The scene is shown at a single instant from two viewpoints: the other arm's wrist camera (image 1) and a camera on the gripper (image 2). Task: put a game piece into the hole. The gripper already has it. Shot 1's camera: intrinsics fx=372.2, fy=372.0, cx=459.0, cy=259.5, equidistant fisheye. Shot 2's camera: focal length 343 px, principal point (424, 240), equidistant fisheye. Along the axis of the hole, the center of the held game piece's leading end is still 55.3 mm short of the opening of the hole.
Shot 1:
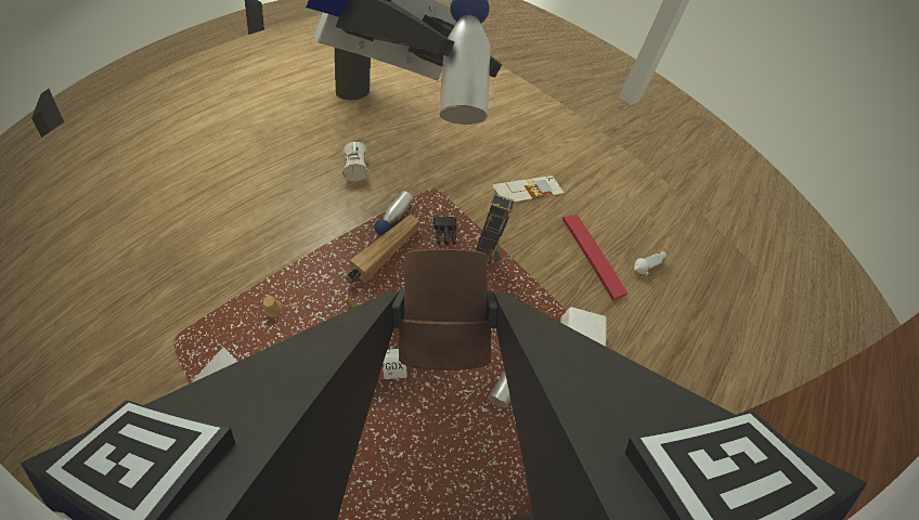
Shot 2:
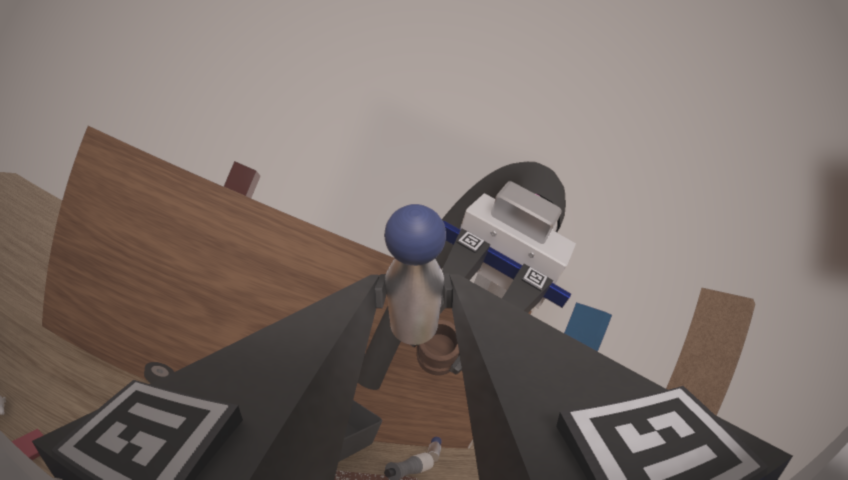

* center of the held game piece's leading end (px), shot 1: (463, 116)
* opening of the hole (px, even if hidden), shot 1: (446, 253)
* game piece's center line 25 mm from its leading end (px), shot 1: (466, 61)
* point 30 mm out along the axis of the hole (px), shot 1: (448, 160)
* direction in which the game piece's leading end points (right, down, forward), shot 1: [-0.06, 1.00, 0.00]
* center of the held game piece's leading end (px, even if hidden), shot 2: (414, 323)
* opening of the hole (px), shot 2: (440, 339)
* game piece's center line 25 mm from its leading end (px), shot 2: (414, 290)
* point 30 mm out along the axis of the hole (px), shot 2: (444, 320)
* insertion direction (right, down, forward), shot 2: [-0.01, 0.57, 0.82]
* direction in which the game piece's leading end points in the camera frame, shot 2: [-0.03, 0.65, 0.76]
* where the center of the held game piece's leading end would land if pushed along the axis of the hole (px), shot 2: (415, 359)
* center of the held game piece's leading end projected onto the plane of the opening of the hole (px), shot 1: (461, 259)
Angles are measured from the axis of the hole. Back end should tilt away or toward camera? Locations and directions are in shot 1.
away
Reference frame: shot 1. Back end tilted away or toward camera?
toward
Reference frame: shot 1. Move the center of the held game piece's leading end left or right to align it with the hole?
left
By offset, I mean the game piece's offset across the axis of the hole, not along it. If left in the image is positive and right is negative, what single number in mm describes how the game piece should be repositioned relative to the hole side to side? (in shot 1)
+5 mm
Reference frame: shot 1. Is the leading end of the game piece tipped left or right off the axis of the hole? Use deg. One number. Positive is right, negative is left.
-2
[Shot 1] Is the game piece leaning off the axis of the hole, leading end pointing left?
yes
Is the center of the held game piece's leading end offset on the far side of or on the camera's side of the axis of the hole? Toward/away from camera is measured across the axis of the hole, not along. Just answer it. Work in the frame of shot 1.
far side
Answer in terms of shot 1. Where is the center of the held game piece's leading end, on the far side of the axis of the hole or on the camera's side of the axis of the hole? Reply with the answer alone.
far side
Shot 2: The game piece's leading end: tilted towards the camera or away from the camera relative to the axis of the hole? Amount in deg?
towards, 6 deg
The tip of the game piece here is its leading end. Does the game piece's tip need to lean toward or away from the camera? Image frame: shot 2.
It needs to lean away from the camera.
